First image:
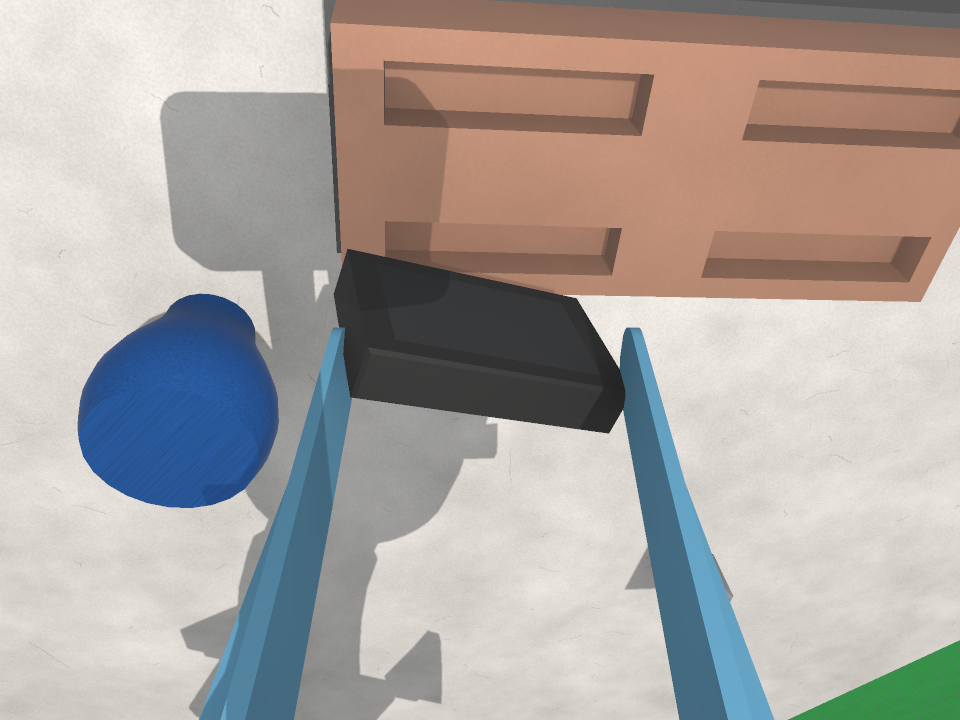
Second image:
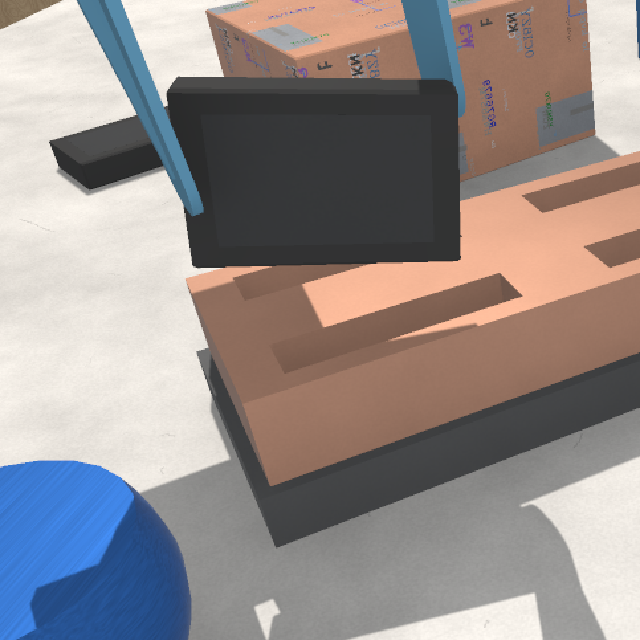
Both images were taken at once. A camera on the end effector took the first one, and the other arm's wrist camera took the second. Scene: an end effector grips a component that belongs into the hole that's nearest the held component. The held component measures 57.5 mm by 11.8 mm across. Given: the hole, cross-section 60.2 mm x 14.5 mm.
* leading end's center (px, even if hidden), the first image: x=459, y=294
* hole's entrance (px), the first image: x=502, y=249
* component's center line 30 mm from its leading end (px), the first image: x=490, y=371
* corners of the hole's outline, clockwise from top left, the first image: x=384, y=221, x=622, y=228, x=611, y=275, x=385, y=270
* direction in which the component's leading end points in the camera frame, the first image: [-0.23, -0.60, 0.77]
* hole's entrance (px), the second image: x=398, y=320
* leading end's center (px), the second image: x=331, y=255
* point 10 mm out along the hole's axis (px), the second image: x=391, y=284
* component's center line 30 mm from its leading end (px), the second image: x=320, y=123
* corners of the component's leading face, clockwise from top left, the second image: x=203, y=250, x=453, y=244, x=457, y=261, x=197, y=268
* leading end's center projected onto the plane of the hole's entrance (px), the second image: x=350, y=334
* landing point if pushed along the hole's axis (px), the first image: x=455, y=247
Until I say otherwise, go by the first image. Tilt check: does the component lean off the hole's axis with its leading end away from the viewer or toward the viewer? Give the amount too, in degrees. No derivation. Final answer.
away, 1°
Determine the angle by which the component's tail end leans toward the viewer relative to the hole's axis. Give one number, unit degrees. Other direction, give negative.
1
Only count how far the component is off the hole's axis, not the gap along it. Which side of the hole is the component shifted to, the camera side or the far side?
The camera side, 2.5 mm.
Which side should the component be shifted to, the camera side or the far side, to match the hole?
The far side, 2.5 mm.
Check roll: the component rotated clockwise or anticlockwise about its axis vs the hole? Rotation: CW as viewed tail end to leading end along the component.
clockwise
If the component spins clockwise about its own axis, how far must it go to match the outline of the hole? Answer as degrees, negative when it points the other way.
-17
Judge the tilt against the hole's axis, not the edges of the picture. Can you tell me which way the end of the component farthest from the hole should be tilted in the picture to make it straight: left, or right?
Left
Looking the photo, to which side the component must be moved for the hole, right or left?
Right
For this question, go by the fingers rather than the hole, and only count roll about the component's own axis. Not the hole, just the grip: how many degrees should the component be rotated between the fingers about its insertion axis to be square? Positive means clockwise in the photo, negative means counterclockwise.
-21°
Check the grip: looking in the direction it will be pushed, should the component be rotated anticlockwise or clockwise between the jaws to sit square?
It should be rotated anticlockwise between the jaws.
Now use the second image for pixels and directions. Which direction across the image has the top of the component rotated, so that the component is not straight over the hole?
Right
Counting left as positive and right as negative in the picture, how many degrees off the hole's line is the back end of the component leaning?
-8°
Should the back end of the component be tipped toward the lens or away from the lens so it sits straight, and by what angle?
Toward the lens, 5°
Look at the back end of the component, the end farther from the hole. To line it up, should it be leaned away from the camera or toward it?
Toward it
